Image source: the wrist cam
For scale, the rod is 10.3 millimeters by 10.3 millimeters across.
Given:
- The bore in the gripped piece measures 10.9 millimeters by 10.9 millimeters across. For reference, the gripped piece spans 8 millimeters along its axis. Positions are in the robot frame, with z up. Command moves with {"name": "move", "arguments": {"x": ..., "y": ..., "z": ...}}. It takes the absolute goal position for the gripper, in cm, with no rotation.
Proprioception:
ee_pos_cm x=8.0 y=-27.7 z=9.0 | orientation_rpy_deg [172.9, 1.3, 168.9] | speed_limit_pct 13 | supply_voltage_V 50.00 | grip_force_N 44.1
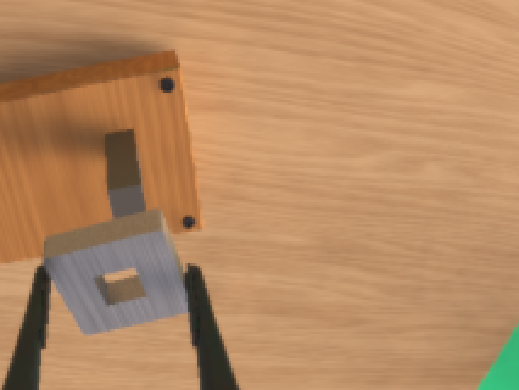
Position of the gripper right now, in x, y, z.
x=8.0 y=-27.7 z=9.0
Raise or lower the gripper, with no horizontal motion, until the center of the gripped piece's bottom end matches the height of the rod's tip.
{"name": "move", "arguments": {"x": 8.0, "y": -27.7, "z": 6.1}}
